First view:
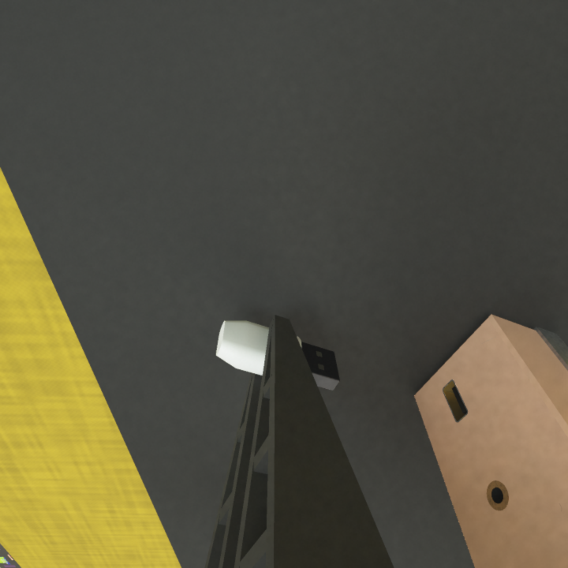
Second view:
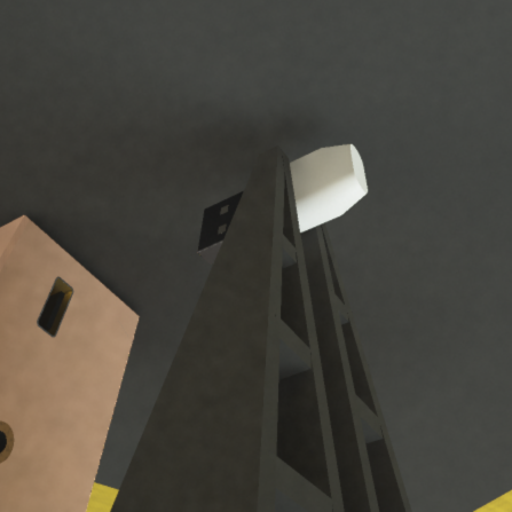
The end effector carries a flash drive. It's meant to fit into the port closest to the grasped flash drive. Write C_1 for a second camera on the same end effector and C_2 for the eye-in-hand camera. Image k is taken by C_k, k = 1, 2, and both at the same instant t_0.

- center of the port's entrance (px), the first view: [454, 400]
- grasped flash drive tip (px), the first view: [334, 370]
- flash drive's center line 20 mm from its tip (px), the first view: [271, 352]
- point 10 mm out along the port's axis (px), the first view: [428, 392]
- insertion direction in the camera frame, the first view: [0.92, 0.31, 0.23]
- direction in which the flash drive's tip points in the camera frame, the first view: [0.92, 0.31, 0.23]
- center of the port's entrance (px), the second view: [56, 306]
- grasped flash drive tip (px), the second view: [206, 236]
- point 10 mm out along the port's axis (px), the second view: [89, 291]
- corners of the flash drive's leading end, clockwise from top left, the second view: [203, 208], [215, 221], [209, 265], [196, 252]
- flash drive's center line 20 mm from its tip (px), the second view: [290, 198]
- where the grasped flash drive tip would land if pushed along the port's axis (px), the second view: [50, 306]
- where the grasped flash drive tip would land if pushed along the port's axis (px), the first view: [453, 405]
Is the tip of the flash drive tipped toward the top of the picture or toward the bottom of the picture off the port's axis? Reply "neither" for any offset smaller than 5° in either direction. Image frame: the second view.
neither
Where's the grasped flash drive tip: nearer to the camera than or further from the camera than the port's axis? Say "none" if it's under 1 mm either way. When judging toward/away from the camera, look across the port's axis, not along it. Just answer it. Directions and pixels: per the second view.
nearer
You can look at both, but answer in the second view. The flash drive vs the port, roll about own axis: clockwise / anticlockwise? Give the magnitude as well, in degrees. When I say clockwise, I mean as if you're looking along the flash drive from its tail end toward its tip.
2° anticlockwise
